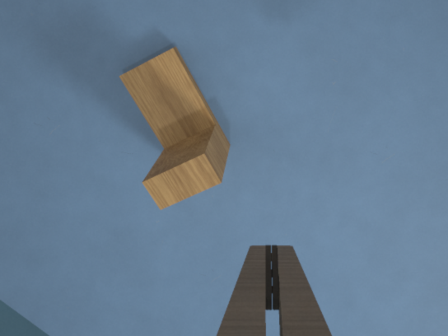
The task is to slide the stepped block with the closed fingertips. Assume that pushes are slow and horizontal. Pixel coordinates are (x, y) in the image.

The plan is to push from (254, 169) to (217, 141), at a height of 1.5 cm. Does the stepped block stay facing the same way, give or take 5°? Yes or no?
No
